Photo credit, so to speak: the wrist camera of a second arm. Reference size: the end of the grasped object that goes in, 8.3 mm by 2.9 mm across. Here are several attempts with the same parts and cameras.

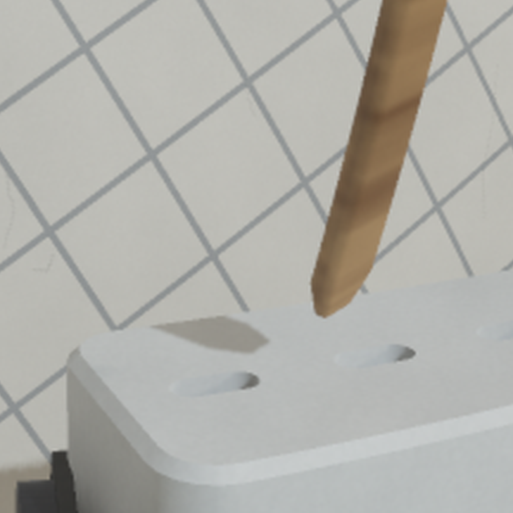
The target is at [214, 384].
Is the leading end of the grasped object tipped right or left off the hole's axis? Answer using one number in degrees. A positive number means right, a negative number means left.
-9
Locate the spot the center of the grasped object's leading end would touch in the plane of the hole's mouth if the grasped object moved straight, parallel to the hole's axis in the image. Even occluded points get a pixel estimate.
[327, 377]
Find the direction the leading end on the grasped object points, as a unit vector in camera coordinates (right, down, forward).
[-0.05, 0.83, 0.56]

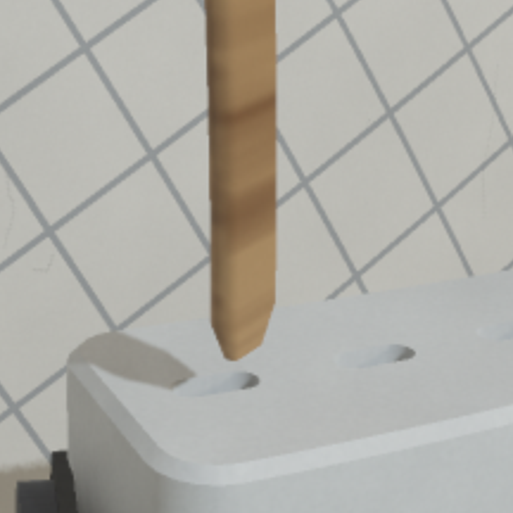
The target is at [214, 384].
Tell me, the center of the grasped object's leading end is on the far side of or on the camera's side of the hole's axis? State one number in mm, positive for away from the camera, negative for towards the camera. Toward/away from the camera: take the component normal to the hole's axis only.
-6
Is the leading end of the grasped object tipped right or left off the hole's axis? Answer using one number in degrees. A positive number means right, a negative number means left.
2
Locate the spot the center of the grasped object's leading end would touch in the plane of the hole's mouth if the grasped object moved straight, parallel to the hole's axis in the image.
[240, 409]
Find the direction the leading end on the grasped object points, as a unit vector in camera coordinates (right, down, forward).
[0.08, 0.94, 0.33]

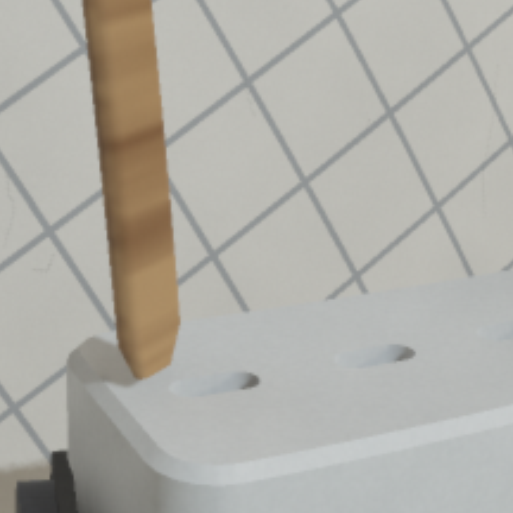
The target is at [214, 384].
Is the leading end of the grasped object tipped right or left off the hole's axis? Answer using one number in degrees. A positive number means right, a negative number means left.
5
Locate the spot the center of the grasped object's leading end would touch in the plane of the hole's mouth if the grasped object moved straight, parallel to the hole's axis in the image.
[152, 386]
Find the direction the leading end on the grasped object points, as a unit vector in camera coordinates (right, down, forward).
[0.13, 0.96, 0.23]

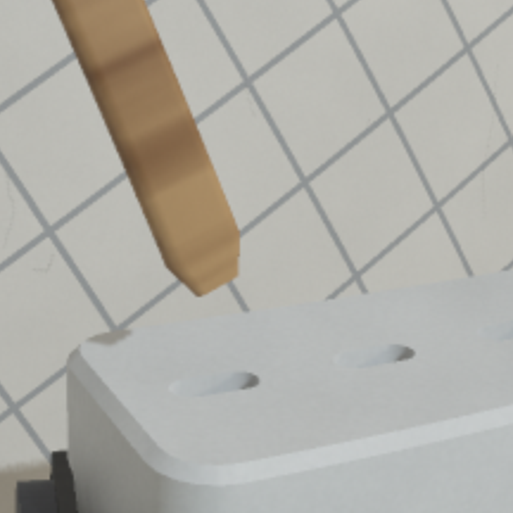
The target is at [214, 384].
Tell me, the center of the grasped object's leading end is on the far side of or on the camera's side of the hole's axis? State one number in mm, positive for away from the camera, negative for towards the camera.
0
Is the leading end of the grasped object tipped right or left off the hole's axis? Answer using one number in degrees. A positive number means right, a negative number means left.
22
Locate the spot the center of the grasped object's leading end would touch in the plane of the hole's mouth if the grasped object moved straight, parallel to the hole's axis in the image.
[213, 383]
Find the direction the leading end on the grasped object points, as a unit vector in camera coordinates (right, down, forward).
[0.41, 0.90, 0.16]
